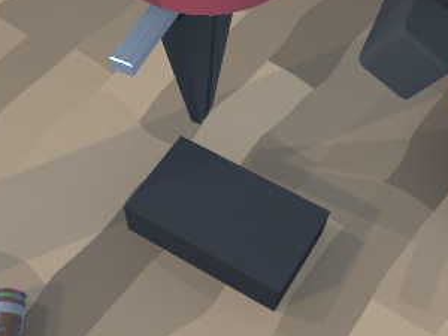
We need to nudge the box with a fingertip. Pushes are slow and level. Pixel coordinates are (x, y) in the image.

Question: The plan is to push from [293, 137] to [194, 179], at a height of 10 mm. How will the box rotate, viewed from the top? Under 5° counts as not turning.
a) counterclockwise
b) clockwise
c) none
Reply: a
